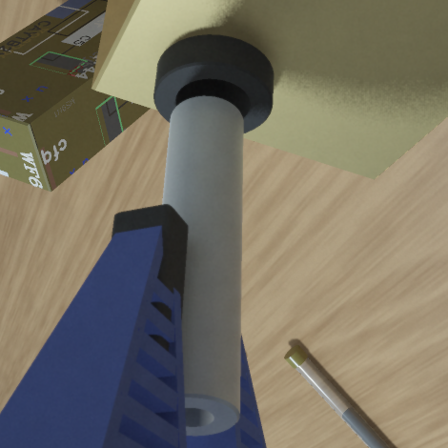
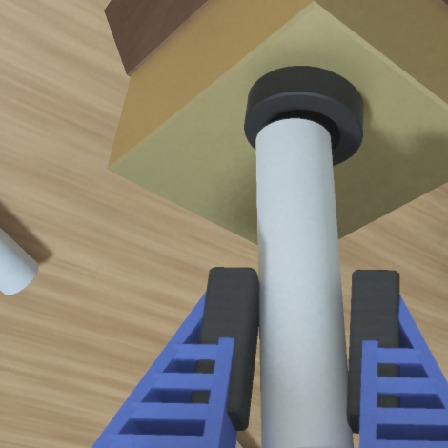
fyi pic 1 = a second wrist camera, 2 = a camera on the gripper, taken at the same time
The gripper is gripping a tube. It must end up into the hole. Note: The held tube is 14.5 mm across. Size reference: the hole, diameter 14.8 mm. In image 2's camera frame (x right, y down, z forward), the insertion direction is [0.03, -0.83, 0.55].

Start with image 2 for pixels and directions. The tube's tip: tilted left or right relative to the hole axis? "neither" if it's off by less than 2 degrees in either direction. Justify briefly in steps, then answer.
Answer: Tip at (293, 141)
50 mm back along its center line: (305, 391)
If it were straight, that would be at (269, 384)
The difference has a component of 36.3 px right
At about 6.22 px/mm, that's 36.3 / 6.22 = 5.8 mm
Its tail end leans asin(5.8 / 50) = 7° that way, so its tip points left
Answer: left
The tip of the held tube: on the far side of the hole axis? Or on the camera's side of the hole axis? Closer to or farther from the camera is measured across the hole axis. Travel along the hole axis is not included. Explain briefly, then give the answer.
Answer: Image 2: tip at (293, 141), hole at (303, 134)
Image 1: tip at (206, 122), hole at (213, 103)
Let g be the gap along the axis, d the offset away from image 2's camera, and s the offset to the right in image 2
s ≈ -1.8 mm
In image 2 it looks 1.5 mm out along the axis: 0.77 g + 0.64 d = 1.5
In image 1 it looks -0.9 mm across the axis (right is positive): 0.96 d - 0.29 s = -0.9
Solving: g = 3.2 mm, d = -1.5 mm
Answer: camera's side
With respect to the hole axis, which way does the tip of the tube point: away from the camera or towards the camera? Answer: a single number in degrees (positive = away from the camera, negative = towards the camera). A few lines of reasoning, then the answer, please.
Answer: If it were straight, the tube would be seen about 51° from end-on
It's seen about 54° from end-on
Its tail end leans 54 - 51 = 3° away from the camera, so its tip points towards the camera
Answer: -3
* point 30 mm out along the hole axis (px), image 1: (202, 236)
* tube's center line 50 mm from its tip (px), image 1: (194, 350)
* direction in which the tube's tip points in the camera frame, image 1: [0.01, -0.78, 0.63]
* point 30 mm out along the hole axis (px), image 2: (291, 264)
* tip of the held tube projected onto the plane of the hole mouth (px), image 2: (294, 128)
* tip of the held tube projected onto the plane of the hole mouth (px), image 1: (208, 109)
